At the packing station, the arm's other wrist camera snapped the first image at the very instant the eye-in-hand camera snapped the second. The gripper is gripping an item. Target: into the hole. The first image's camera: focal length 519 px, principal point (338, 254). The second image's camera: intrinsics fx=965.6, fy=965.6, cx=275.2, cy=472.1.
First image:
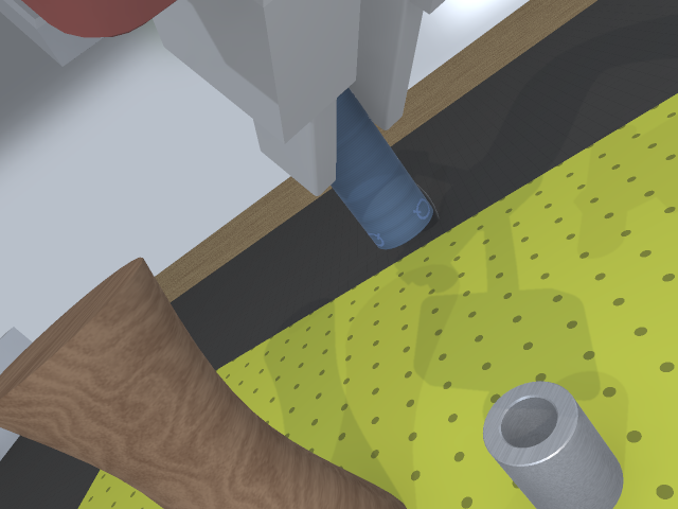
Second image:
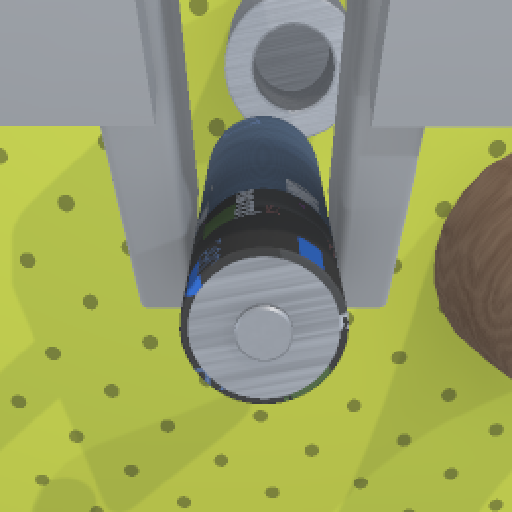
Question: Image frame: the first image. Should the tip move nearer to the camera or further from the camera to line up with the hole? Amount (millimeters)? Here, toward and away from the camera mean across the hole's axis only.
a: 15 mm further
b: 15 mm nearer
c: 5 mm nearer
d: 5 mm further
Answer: c
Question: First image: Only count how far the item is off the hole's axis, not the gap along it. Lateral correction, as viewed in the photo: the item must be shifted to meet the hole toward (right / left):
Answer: Left
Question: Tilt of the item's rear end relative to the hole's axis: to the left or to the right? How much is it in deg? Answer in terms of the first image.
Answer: right, 1°
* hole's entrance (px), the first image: (527, 420)
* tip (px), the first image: (405, 227)
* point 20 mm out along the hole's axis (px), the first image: (496, 380)
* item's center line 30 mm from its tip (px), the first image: (341, 140)
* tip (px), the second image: (263, 173)
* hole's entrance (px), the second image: (293, 68)
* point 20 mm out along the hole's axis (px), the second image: (296, 87)
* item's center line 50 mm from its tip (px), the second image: (263, 281)
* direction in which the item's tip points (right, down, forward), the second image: [-0.01, -0.53, 0.85]
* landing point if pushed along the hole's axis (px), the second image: (262, 78)
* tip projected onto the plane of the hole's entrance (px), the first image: (535, 401)
